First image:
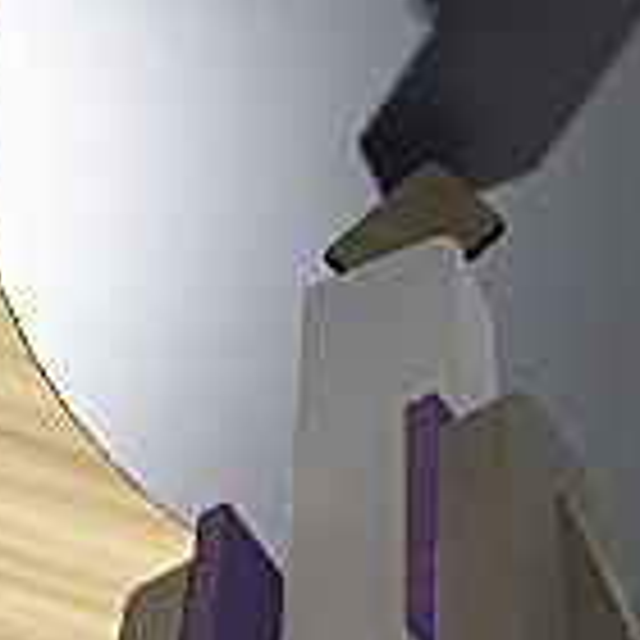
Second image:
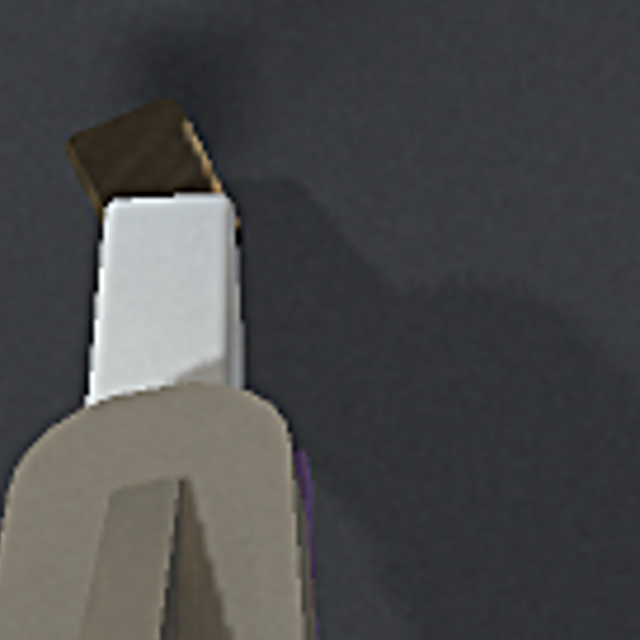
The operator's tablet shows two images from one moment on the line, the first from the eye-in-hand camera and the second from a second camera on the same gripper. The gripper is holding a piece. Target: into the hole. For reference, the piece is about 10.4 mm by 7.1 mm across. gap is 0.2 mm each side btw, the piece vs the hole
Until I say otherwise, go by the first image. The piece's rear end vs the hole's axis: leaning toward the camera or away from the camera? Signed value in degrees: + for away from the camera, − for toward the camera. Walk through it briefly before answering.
Leading end at [397, 306]
30 mm back along its center line: [396, 578]
If it were straight, that would be at [396, 578]
The difference has a component of 0.0 px away from the camera
At about 15.77 px/mm, that's 0.0 / 15.77 = 0.0 mm
Its rear end leans asin(0.0 / 30) = 0° that way
=> 0

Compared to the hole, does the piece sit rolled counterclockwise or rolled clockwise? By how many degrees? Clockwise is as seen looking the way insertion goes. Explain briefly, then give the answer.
Across its leading end, its midline runs from [321, 335] to [473, 276]
Matched to the hole, that would run from [338, 357] to [457, 254]
So it's rolled about 21° clockwise
=> clockwise, 21 deg

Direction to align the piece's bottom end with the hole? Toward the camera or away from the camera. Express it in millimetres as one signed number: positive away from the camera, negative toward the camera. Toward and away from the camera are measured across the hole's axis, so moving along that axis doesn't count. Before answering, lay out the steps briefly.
The first image: leading end at [397, 306], hole at [414, 242]
The second image: leading end at [174, 281], hole at [154, 193]
Let g be the gap along the axis, d the offset away from the first image's camera, and s the offset to the right in the first image
s ≈ -1.1 mm
In the first image it looks 4.0 mm out along the axis: 0.46 g + 0.89 d + 0.01 s = 4.0
In the second image it looks 4.7 mm out along the axis: 0.49 g - 0.26 d + 0.83 s = 4.7
Solving: g = 10.9 mm, d = -1.1 mm
=> 1.1

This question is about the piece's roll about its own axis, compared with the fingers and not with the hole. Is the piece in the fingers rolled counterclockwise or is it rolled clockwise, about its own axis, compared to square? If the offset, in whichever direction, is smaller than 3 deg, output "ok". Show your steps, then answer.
Across its leading end, its midline runs from [321, 335] to [473, 276]
Square in the fingers, that would run from [327, 344] to [468, 268]
So it's rolled about 8° clockwise
=> clockwise

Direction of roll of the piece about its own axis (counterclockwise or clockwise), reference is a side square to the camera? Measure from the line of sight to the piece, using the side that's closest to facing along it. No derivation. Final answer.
counterclockwise

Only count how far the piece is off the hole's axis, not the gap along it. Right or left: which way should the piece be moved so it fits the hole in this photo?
right
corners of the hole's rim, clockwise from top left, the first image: [317, 257], [433, 155], [512, 226], [396, 326]
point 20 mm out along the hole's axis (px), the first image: [415, 396]
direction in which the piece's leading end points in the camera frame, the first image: [0.01, -0.41, 0.91]
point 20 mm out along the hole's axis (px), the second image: [142, 387]
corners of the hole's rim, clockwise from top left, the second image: [58, 140], [174, 93], [249, 244], [134, 291]
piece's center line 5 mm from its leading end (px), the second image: [171, 332]
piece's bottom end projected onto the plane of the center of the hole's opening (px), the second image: [178, 183]
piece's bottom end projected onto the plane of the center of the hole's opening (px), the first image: [397, 227]
